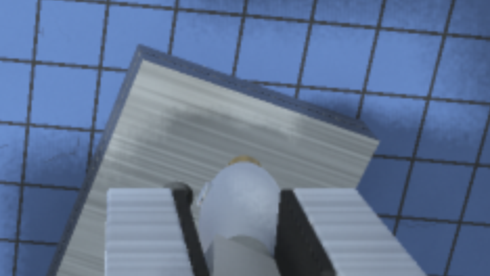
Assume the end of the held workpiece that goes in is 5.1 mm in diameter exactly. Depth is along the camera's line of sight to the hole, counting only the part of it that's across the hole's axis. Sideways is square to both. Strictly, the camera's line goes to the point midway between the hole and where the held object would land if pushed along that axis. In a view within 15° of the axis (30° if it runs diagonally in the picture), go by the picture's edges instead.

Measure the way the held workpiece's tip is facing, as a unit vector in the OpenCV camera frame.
[0.18, -0.40, 0.90]
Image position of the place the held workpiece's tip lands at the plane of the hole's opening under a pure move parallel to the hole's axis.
(225, 129)
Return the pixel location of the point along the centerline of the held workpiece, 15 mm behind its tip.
(243, 217)
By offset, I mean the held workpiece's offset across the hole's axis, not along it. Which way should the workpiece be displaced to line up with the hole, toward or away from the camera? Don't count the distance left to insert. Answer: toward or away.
away
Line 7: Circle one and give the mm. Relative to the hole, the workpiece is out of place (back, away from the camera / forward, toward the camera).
Forward, toward the camera, 8 mm
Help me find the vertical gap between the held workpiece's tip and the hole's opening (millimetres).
17
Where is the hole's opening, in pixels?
(175, 197)
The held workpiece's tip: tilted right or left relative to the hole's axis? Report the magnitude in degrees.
10 deg right
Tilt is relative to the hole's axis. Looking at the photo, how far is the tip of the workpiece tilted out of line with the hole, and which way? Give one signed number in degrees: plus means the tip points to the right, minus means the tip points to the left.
10°
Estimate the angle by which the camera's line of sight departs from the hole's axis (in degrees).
25
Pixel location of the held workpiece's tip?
(244, 171)
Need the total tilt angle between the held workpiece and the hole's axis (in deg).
10
